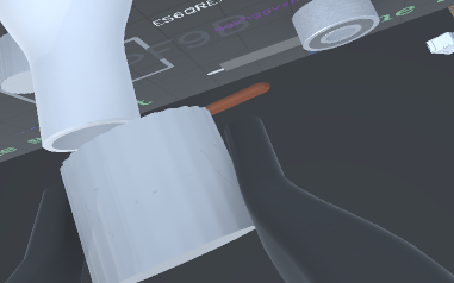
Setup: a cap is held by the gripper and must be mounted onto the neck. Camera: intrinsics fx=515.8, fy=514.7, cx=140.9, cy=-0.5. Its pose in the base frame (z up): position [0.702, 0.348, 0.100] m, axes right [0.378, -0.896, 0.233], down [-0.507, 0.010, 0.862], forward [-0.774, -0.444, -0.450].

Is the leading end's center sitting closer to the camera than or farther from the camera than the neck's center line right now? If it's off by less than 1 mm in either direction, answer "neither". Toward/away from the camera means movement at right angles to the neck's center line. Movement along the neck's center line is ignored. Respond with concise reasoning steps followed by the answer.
Leading end at (136, 143), neck at (93, 137)
Gap along the axis ≈ 7.5 mm
Pushed straight on, it lands at (127, 103)
Its miss has a component of 25.1 px closer to the camera
Scale that way ≈ 1.32 px/mm
Offset = 25.1 / 1.32 = 19.0 mm
Final answer: closer

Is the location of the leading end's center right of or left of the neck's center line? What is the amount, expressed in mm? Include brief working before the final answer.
Leading end at (136, 143), neck at (93, 137)
Gap along the axis ≈ 7.5 mm
Pushed straight on, it lands at (127, 103)
Its miss has a component of 40.2 px right
Scale that way ≈ 5.11 px/mm
Offset = 40.2 / 5.11 = 7.9 mm
Final answer: 7.9 mm right

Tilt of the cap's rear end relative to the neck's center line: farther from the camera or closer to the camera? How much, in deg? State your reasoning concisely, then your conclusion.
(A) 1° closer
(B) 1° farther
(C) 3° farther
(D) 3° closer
If it were straight, the cap would be seen about 78° from end-on
It's seen about 75° from end-on
Its rear end leans 78 - 75 = 3° closer to the camera, so its leading end points farther from the camera
Final answer: D

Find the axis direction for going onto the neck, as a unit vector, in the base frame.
[0.00, 0.00, -1.00]

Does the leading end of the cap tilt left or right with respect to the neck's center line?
left

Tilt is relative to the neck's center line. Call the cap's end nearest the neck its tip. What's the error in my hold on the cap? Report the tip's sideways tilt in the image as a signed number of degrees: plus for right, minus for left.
-7°

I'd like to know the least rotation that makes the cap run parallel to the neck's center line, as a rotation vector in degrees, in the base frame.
[-6, -6, 0]

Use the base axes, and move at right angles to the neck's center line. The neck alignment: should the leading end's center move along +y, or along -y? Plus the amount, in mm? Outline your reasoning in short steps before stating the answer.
Move right ≈ -7.9 mm, along [0.39, -0.92, 0.00]
Move farther from the camera ≈ 19.0 mm, along [-0.92, -0.39, 0.00]
y: -7.9 × -0.92 + 19.0 × -0.39 = -0.1 mm
Final answer: 0.1 mm -y

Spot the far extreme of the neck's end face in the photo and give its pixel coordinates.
(97, 147)

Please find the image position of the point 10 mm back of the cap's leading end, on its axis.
(158, 200)

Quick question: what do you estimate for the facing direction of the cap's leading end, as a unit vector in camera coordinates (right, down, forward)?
[-0.36, -0.80, 0.48]

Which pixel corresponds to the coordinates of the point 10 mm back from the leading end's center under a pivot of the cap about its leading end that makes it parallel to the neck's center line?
(150, 202)
